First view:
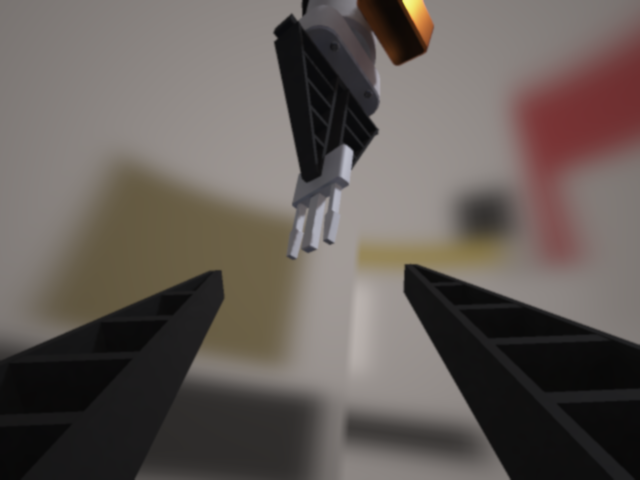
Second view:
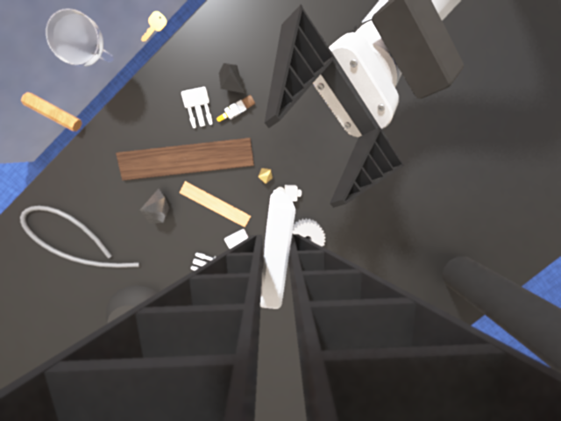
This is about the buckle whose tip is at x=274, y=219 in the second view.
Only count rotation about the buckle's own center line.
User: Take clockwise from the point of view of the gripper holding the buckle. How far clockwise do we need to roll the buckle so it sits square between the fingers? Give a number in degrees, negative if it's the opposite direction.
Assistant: -9

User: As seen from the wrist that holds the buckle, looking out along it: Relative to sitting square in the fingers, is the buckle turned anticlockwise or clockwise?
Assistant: Clockwise
